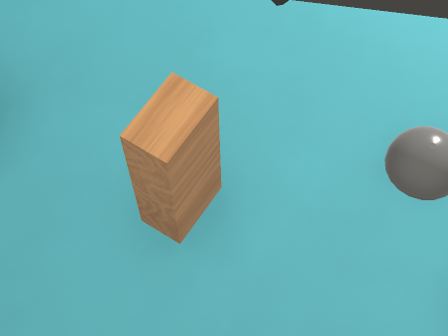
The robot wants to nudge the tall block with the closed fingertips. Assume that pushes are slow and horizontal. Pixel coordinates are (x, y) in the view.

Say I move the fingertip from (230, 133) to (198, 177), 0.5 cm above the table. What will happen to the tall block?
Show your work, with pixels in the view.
In the view, it goes mostly down.
The center of mass is at (176, 164). Projected to the push's height, it's at (181, 200).
The push's line passes through the center of mass.
Pushing down, through the center of mass, slides it with almost no turn.
Answer: It slides along with almost no turn.
